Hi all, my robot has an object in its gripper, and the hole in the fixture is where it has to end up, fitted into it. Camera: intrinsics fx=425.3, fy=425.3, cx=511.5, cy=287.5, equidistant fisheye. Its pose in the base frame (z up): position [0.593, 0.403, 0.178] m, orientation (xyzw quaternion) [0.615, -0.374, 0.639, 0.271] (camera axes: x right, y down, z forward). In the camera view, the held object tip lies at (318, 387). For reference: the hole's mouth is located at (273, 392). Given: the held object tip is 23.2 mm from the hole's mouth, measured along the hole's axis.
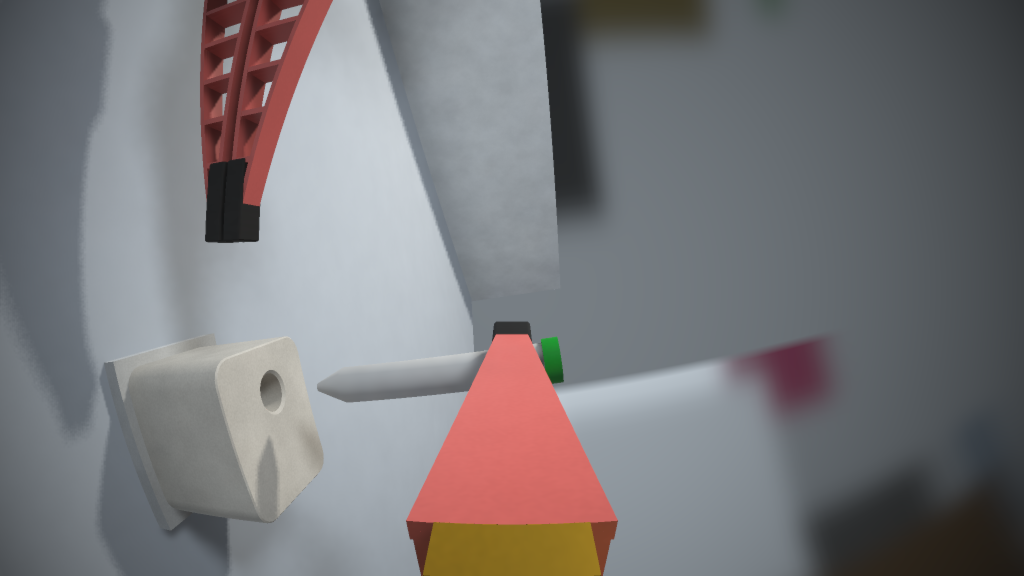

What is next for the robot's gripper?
It's lined up and straight, so guide it straight in.

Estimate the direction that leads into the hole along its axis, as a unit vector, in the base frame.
[0.00, 0.00, -1.00]

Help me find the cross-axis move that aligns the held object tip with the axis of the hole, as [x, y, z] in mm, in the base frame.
[-0.9, 0.2, 0.0]

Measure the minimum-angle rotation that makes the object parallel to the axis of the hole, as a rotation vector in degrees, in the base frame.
[0, 0, 0]
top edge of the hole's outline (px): (271, 372)
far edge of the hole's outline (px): (283, 391)
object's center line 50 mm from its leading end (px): (435, 375)
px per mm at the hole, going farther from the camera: 1.3
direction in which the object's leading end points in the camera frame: [-0.99, 0.15, 0.04]
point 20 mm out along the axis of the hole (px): (311, 389)
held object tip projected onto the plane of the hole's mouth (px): (273, 390)
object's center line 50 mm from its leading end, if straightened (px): (435, 375)
